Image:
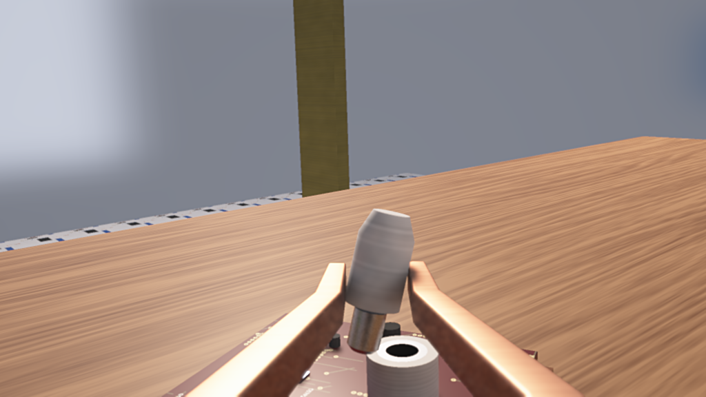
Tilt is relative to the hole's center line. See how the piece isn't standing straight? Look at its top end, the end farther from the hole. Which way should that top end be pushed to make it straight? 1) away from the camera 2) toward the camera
2
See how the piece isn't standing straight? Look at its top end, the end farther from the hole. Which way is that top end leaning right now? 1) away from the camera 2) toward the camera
1
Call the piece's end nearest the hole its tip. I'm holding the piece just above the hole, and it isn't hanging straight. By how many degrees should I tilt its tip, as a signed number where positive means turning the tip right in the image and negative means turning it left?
13°
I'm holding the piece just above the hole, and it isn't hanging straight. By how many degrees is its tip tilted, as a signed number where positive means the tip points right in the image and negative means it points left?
-13°
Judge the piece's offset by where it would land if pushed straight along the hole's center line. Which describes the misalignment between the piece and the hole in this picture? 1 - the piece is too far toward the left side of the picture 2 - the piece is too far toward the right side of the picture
1
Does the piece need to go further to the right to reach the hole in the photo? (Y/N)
Y
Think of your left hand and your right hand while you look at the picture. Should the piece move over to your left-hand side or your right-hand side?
It should move over to the right-hand side.
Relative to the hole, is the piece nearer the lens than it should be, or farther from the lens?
Nearer
